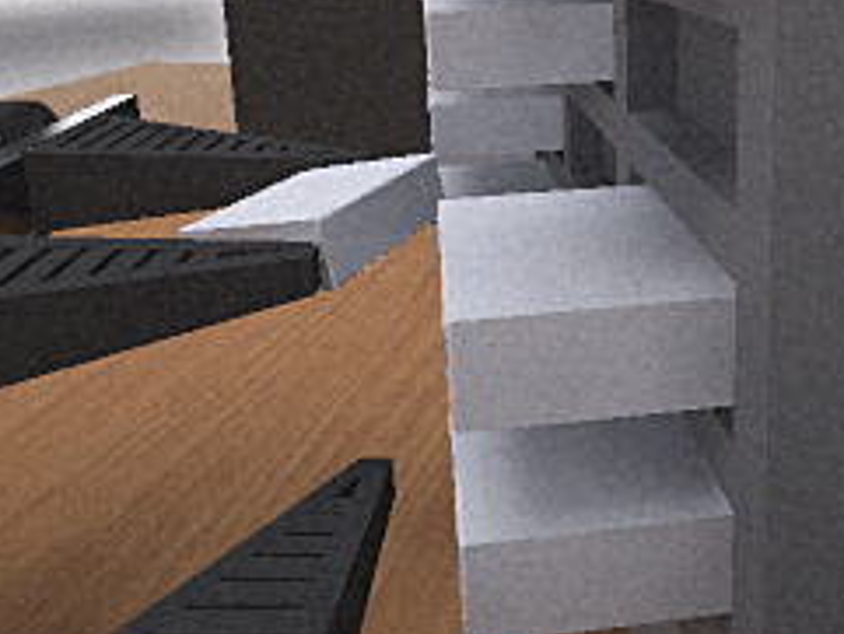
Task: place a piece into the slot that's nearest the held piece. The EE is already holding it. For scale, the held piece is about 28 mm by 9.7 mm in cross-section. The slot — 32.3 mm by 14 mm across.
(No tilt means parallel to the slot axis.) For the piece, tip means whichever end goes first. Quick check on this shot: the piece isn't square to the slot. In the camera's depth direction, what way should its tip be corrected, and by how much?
Away from the camera, 37°

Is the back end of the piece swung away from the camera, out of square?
Yes

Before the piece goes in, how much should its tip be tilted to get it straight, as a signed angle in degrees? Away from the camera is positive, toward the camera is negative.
+37°

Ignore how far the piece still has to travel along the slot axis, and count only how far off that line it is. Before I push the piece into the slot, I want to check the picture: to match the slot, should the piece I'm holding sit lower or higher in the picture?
higher

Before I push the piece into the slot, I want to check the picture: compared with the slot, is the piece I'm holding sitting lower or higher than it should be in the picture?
lower
